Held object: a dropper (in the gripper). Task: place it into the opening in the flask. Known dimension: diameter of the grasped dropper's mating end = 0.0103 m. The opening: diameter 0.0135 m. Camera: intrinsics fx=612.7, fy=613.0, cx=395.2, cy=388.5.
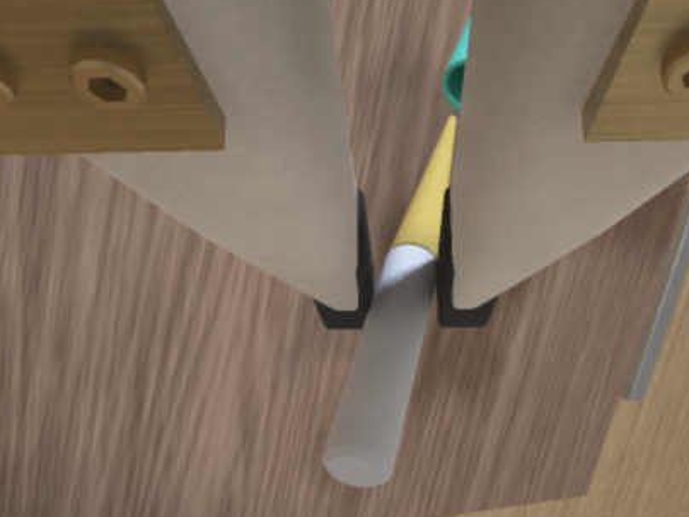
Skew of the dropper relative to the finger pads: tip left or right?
Right
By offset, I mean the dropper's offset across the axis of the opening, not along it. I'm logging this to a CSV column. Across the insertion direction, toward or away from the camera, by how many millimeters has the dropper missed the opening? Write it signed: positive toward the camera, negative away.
4.4
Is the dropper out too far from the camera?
No
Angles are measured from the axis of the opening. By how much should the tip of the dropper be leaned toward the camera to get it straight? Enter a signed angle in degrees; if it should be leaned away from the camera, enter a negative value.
8.5°
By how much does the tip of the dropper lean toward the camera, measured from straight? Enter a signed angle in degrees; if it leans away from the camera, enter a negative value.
-8.5°
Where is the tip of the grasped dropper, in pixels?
(452, 119)
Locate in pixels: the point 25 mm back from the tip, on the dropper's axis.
(436, 177)
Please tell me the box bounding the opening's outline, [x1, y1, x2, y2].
[446, 63, 495, 110]
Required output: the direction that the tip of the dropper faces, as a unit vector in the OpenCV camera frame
[0.20, -0.78, 0.60]
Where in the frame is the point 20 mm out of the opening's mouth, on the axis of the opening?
(451, 134)
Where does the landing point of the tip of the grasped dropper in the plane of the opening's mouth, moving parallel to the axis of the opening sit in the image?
(471, 71)
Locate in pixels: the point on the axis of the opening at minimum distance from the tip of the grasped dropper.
(451, 135)
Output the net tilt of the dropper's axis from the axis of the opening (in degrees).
9.2
